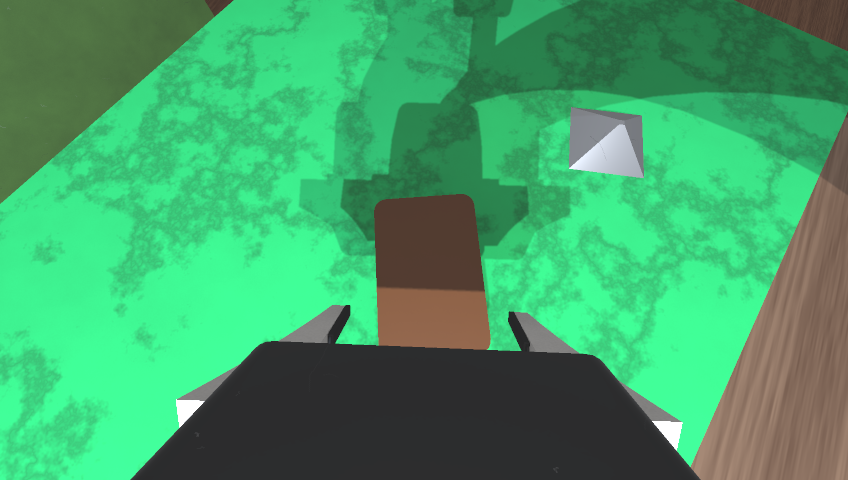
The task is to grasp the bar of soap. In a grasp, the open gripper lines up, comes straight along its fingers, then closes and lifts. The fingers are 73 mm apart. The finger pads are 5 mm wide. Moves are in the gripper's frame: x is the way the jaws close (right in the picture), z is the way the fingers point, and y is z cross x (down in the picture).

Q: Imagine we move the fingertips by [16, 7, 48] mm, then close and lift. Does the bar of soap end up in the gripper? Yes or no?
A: No
